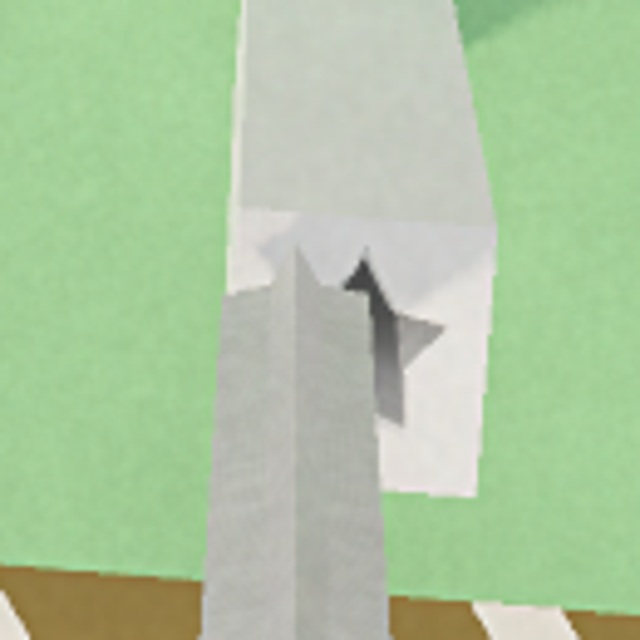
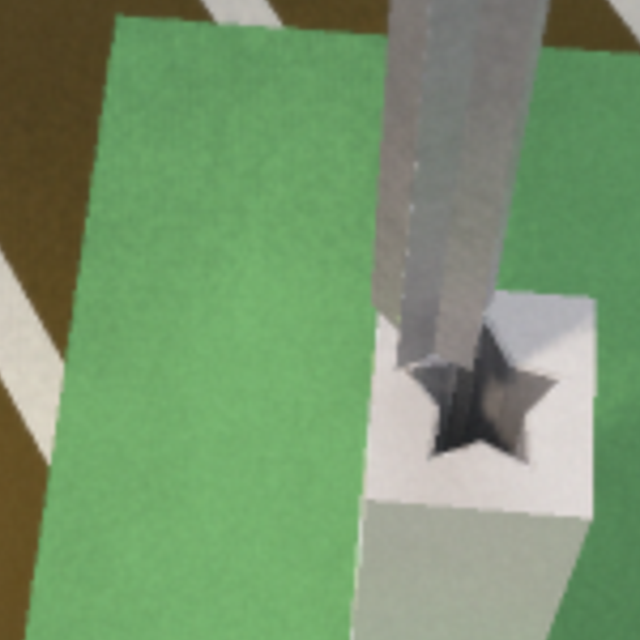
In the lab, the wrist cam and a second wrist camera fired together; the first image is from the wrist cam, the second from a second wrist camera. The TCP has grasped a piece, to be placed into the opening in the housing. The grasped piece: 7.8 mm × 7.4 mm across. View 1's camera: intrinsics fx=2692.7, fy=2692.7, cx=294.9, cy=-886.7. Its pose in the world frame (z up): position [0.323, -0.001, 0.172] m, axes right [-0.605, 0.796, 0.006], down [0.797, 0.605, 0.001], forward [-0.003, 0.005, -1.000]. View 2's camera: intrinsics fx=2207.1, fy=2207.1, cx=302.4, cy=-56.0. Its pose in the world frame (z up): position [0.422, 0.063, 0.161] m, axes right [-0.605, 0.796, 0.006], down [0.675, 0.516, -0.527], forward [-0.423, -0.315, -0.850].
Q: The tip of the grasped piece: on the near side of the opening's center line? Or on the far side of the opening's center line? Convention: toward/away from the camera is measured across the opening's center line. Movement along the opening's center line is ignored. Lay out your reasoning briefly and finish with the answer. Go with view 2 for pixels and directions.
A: View 2: tip at [432, 321], opening at [483, 396]
View 1: tip at [295, 318], opening at [357, 352]
Let g be the gap along the axis, d the offset away from view 2's camera, and s the offset to the right in view 2
s ≈ -4.0 mm
In view 2 it looks 3.8 mm out along the axis: 0.36 g + 0.93 d + 0.04 s = 3.8
In view 1 it looks -1.8 mm out along the axis: 0.42 g - 0.88 d + 0.24 s = -1.8
Solving: g = 3.8 mm, d = 2.8 mm
Final answer: Far side
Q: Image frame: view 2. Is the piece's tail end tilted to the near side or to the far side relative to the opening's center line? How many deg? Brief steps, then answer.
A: If it were straight, the piece would be seen about 22° from end-on
It's seen about 22° from end-on
Its tail end leans 22 - 22 = 0°
Final answer: 0°
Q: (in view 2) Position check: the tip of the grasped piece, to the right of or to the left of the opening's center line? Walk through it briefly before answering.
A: Tip at [432, 321], opening at [483, 396]
Gap along the axis ≈ 3.8 mm
Pushed straight in, it lands at [428, 343]
Its miss has a component of 63.0 px left
Scale that way ≈ 15.62 px/mm
Offset = 63.0 / 15.62 = 4.0 mm
Final answer: Left
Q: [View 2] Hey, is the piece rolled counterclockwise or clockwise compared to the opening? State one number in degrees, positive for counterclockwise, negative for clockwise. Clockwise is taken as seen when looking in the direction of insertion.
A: 5
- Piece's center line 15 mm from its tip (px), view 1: [295, 460]
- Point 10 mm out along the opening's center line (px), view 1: [362, 443]
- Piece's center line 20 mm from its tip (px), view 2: [449, 183]
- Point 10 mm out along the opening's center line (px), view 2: [496, 337]
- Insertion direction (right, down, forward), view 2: [-0.01, 0.53, 0.85]
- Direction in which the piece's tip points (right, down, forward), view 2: [0.00, 0.53, 0.85]
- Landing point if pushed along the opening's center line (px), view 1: [294, 287]
